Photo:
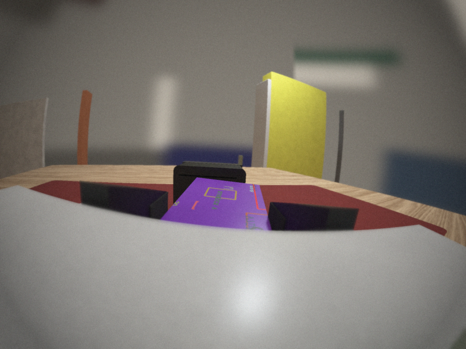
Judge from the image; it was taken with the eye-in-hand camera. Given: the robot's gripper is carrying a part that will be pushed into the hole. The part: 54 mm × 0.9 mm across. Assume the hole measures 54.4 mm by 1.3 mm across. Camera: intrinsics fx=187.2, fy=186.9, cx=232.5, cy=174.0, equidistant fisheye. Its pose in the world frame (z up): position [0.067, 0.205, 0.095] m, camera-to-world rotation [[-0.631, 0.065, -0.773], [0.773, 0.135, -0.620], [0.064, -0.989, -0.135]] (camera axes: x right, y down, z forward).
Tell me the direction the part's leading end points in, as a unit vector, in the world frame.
[-0.80, -0.59, 0.12]
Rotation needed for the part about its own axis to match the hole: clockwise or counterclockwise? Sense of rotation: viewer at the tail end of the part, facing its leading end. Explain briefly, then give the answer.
Across its leading end, its midline runs from (198, 178) to (257, 185)
Matched to the hole, that would run from (198, 179) to (257, 183)
So it's rolled about 3° clockwise
=> counterclockwise
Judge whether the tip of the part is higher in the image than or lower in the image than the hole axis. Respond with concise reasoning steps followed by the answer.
Leading end at (227, 181), hole at (207, 176)
Gap along the axis ≈ 13.7 mm
Pushed straight in, it lands at (227, 179)
Its miss has a component of 2.6 px toward the bottom of the picture
Scale that way ≈ 1.07 px/mm
Offset = 2.6 / 1.07 = 2.4 mm
=> lower
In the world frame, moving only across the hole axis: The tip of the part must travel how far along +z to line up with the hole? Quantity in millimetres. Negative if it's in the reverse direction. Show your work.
Move right ≈ -18.7 mm, along [-0.67, 0.74, 0.06]
Move toward the bottom of the picture ≈ -2.4 mm, along [-0.04, 0.05, -1.00]
z: -18.7 × 0.06 + -2.4 × -1.0 = 1.3 mm
=> 1.3
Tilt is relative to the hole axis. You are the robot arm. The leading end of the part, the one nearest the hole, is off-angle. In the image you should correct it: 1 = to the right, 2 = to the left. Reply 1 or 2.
2
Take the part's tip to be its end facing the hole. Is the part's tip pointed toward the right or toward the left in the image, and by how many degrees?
Toward the right, 5°
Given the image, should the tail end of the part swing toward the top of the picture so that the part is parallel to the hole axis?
yes
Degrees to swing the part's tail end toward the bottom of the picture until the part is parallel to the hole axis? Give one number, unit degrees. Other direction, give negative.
-6
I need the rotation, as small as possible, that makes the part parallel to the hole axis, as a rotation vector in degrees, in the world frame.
[4, -5, 5]
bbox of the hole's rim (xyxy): [179, 174, 235, 178]
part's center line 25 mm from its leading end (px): (225, 191)
